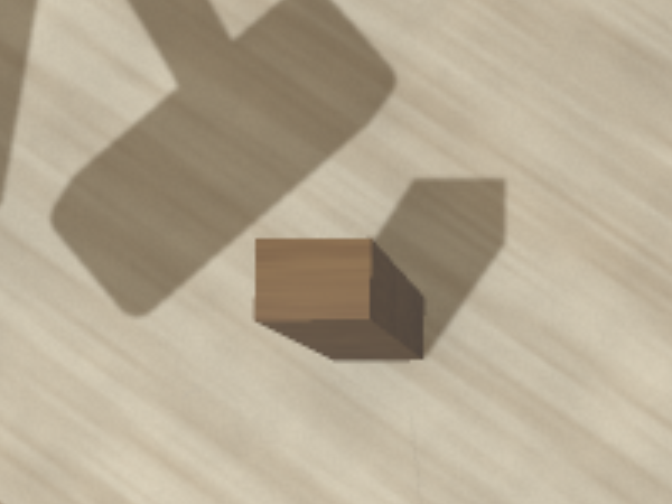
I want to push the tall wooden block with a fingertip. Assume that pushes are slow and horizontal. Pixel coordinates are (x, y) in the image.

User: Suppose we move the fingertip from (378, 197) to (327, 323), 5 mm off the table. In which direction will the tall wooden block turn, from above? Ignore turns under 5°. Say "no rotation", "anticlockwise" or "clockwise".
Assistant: anticlockwise
